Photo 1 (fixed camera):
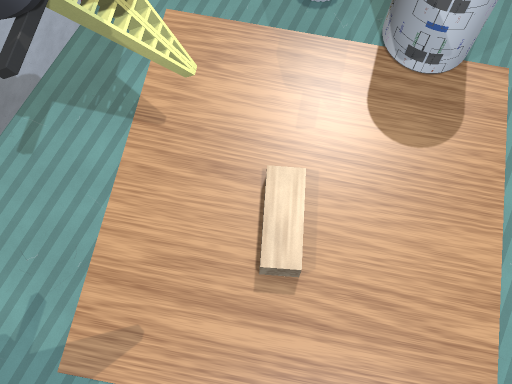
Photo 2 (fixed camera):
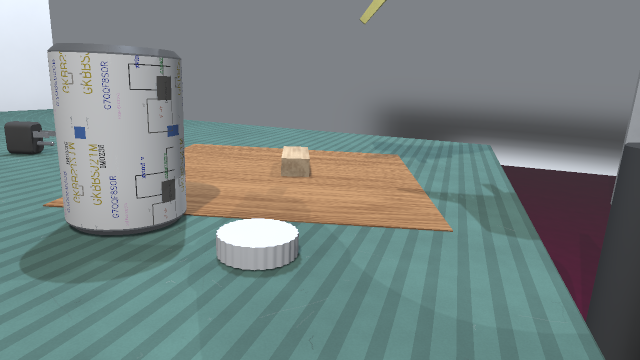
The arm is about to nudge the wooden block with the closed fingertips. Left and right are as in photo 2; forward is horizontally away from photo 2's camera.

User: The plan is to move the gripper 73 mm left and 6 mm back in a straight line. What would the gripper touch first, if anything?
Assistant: Nothing
